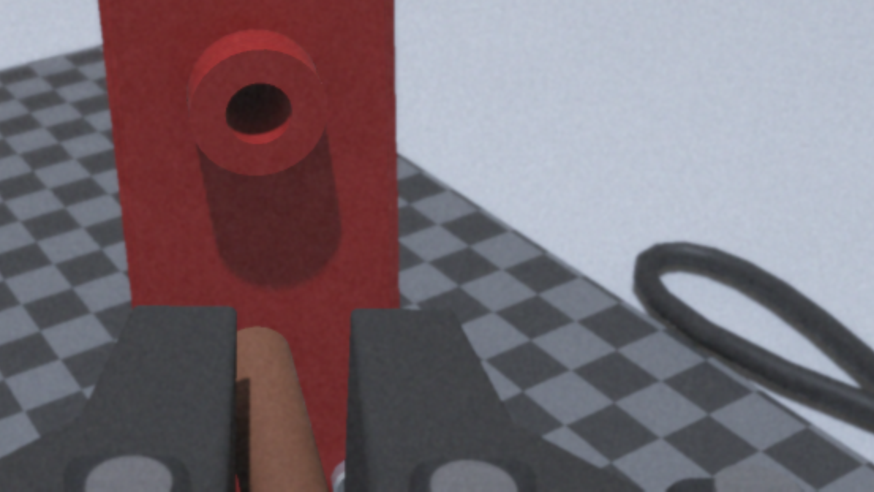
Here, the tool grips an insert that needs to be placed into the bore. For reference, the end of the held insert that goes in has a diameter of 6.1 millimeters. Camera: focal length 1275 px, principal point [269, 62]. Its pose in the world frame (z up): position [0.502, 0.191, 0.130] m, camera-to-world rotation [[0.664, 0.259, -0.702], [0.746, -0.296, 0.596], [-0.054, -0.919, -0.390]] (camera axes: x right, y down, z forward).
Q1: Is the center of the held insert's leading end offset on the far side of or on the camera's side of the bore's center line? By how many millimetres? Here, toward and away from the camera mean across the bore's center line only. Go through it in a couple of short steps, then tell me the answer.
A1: Tip at [253, 358], bore at [258, 113]
Gap along the axis ≈ 26.2 mm
Pushed straight in, it lands at [226, 200]
Its miss has a component of 78.1 px away from the camera
Scale that way ≈ 9.11 px/mm
Offset = 78.1 / 9.11 = 8.6 mm
Final answer: far side, 8.6 mm
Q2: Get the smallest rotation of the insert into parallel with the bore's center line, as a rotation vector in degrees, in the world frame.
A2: [-1, -2, -2]
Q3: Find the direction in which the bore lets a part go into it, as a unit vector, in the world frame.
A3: [-0.82, 0.58, 0.00]
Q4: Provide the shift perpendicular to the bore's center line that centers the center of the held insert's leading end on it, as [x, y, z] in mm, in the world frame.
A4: [2.2, 3.1, 9.1]
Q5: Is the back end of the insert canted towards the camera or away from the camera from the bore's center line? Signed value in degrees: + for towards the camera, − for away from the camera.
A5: -3
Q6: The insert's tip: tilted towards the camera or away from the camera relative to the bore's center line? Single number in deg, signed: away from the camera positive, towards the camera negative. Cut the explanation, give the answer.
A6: -3
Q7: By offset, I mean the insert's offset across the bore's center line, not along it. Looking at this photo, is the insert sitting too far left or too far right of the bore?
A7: It's sitting too far left.
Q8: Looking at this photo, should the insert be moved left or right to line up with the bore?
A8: It should be moved right.
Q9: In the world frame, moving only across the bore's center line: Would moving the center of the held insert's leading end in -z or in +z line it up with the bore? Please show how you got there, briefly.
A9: Move right ≈ 4.8 mm, along [0.57, 0.81, 0.12]
Move away from the camera ≈ -8.6 mm, along [0.07, 0.10, -0.99]
z: 4.8 × 0.12 + -8.6 × -0.99 = 9.1 mm
Final answer: +z
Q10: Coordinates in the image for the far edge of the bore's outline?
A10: [264, 143]
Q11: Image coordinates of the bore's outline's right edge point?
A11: [291, 106]
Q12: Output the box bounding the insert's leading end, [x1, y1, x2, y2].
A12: [216, 326, 290, 388]
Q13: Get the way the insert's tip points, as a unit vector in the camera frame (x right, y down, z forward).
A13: [-0.16, -0.42, 0.89]
